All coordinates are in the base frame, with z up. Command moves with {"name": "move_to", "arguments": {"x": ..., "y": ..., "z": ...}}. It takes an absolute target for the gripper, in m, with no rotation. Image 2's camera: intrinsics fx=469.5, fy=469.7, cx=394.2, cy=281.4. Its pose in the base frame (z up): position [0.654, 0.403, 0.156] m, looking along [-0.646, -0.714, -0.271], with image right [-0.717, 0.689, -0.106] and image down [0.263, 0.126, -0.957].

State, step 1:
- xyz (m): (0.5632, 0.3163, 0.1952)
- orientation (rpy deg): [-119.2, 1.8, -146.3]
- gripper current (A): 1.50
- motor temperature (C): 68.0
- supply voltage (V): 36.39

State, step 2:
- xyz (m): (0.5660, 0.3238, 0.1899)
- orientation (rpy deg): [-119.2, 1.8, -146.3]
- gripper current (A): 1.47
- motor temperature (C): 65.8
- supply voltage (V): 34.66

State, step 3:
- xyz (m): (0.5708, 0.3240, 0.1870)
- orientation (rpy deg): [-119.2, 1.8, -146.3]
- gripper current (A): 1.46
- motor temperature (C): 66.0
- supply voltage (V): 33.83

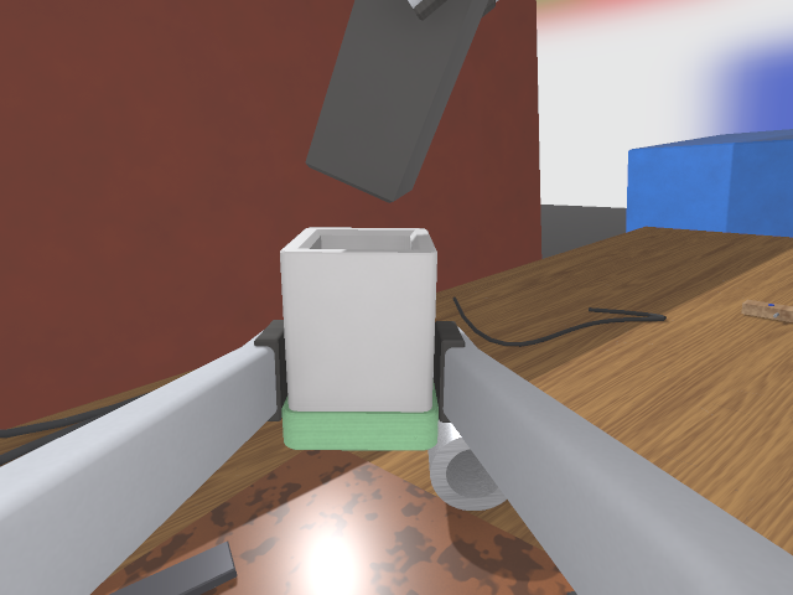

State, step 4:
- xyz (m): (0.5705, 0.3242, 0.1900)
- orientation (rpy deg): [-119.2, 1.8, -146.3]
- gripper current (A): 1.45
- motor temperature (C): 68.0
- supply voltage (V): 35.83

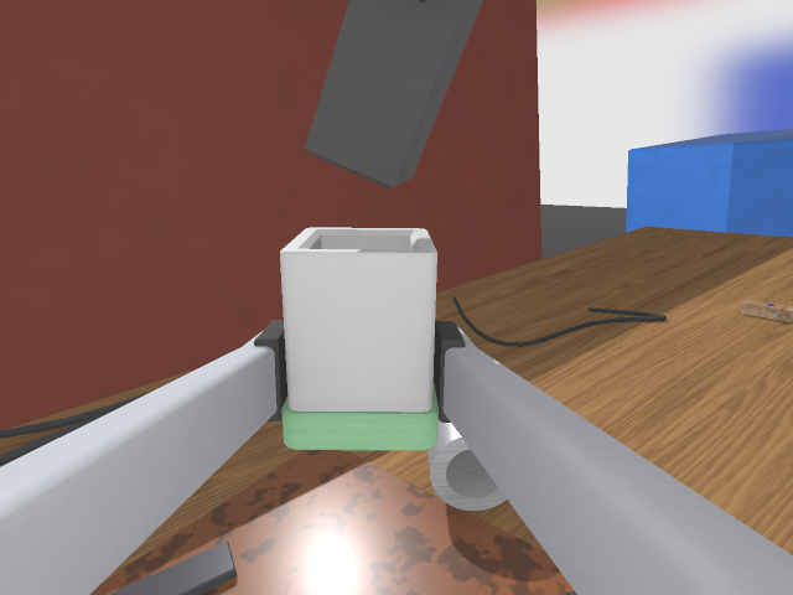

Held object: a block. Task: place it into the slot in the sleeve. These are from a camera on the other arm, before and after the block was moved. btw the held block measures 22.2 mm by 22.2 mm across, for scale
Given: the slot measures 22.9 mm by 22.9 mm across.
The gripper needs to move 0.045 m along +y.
{"name": "move_to", "arguments": {"x": 0.5705, "y": 0.3692, "z": 0.1900}}
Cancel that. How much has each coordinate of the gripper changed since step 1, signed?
(0.0073, 0.0079, -0.0052)
